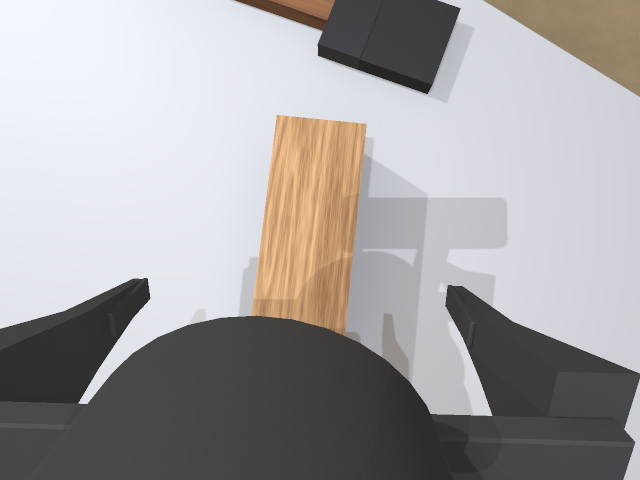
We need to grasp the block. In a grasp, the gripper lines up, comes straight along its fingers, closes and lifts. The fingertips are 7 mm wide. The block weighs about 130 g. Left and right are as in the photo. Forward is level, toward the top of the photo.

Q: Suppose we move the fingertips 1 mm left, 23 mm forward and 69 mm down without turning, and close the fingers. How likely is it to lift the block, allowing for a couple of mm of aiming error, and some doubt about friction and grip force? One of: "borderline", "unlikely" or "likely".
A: borderline

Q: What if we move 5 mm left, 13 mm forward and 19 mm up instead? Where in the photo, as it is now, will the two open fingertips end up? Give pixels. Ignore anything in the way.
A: [102, 239] and [444, 246]
